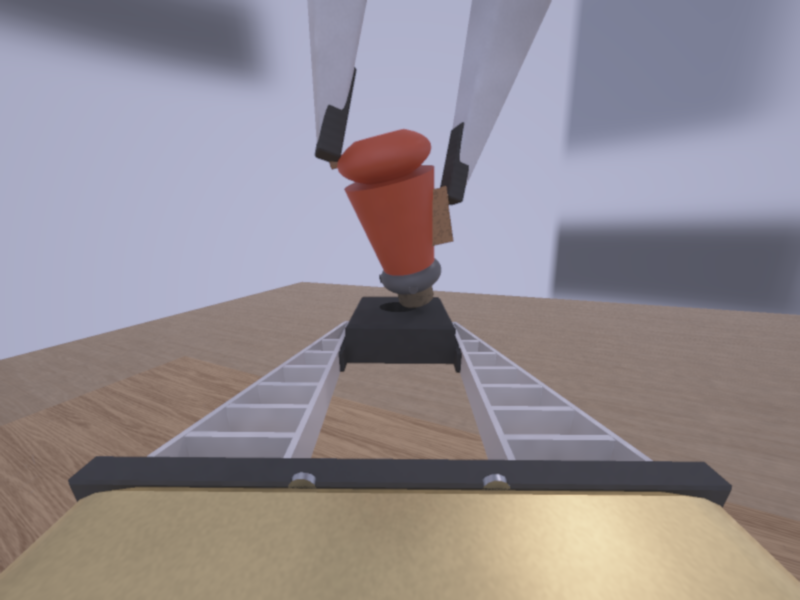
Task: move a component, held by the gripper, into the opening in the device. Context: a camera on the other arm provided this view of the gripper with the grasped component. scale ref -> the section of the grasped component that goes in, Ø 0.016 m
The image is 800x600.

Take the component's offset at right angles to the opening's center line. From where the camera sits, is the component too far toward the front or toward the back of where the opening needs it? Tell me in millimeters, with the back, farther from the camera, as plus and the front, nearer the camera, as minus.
-2.9 mm
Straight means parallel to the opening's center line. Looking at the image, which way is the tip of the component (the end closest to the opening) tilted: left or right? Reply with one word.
right
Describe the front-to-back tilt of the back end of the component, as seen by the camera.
Leaning toward the camera
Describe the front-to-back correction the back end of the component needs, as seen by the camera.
Leaning away from the camera
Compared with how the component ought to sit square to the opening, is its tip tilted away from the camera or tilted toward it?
Away from the camera
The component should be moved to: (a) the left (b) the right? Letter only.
a
